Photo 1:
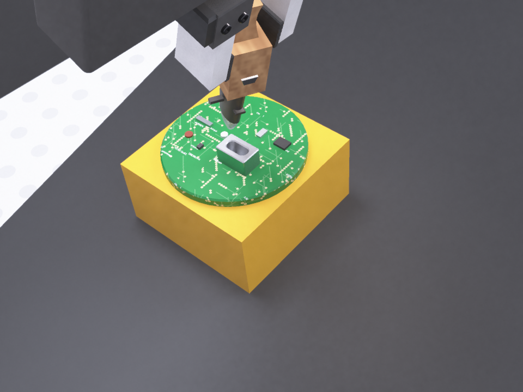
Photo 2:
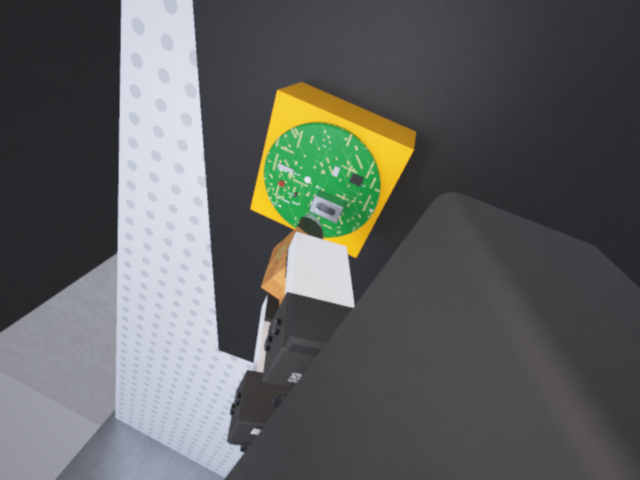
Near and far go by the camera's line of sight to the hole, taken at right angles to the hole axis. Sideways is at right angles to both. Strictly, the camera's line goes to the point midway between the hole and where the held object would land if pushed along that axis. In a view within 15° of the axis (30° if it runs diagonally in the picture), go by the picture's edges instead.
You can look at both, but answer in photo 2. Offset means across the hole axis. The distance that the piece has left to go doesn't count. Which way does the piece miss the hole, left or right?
left

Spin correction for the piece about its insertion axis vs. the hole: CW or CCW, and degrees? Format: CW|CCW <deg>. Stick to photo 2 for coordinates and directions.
CCW 25

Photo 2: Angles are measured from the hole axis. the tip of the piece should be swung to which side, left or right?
right

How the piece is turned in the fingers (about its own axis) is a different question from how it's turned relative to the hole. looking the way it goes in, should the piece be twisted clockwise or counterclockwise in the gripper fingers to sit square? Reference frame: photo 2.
counterclockwise

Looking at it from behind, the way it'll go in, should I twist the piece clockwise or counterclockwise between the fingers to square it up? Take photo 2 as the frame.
counterclockwise

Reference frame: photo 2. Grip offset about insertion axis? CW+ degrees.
+21°
